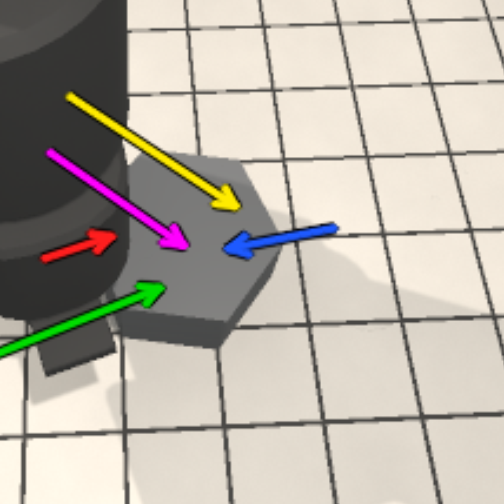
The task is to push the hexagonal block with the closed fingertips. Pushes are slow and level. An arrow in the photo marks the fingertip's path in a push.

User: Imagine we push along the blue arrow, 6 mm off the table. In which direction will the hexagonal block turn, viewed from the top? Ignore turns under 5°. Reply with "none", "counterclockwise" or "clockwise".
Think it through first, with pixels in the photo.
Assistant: The push goes from (333, 228) to (228, 248).
In the photo, it goes mostly left.
The center of mass is at (181, 248). Projected to the push's height, it's at (179, 259).
The push's line passes through the center of mass.
Pushing left, through the center of mass, slides it with almost no turn.
Answer: none
